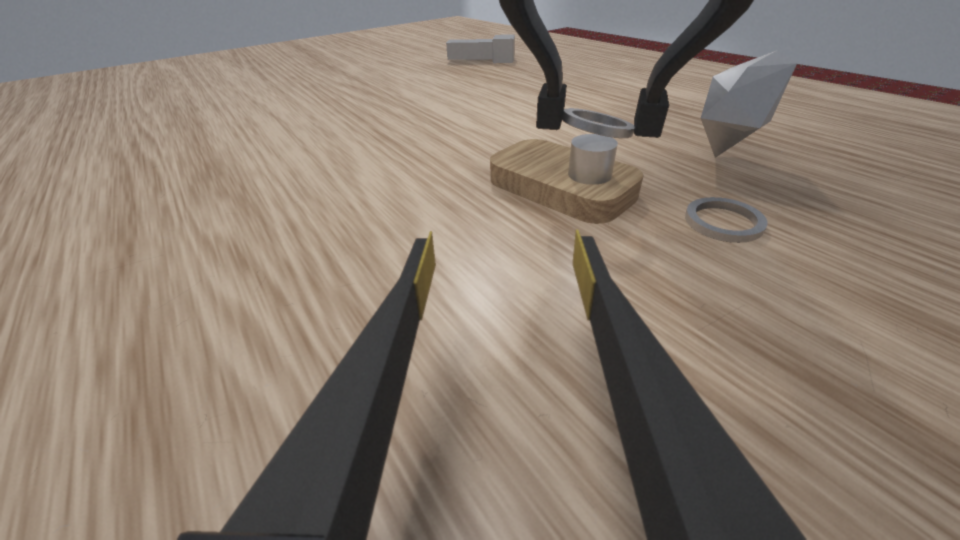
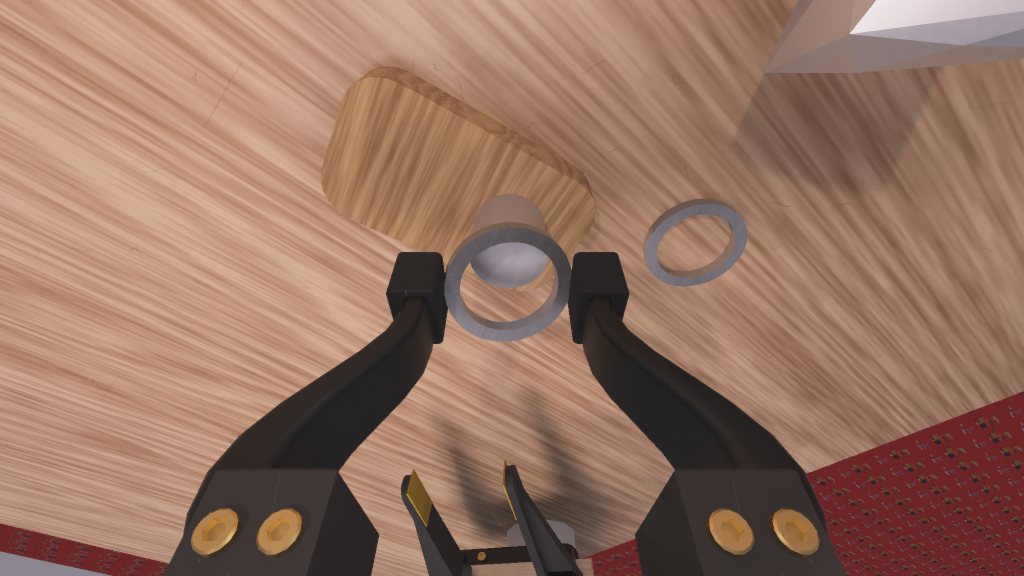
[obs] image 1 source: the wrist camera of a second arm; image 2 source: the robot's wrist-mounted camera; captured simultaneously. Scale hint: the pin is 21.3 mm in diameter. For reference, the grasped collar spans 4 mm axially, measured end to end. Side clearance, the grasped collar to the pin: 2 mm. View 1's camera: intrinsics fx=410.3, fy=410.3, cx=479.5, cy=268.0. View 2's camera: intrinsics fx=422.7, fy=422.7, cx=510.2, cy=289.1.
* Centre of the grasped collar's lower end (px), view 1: [596, 127]
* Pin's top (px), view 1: [594, 142]
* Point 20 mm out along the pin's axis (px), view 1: [600, 98]
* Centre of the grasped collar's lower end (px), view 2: [507, 281]
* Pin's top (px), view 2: [508, 257]
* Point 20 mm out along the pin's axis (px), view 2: [506, 305]
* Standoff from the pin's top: 7.9 mm
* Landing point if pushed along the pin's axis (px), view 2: [508, 263]
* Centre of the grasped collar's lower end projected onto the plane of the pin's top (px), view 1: [594, 144]
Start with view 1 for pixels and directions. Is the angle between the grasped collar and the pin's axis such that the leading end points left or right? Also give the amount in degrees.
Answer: Left, 10°
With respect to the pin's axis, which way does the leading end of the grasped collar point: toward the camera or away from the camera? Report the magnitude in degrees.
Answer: Toward, 10°
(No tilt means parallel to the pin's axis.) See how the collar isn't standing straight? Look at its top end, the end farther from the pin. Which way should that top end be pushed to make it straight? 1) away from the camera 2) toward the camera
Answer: 2
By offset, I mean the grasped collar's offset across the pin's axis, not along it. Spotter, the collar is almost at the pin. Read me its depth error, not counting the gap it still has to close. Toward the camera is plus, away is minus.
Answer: +2.1 mm
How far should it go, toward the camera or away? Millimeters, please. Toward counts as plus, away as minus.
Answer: -2.1 mm
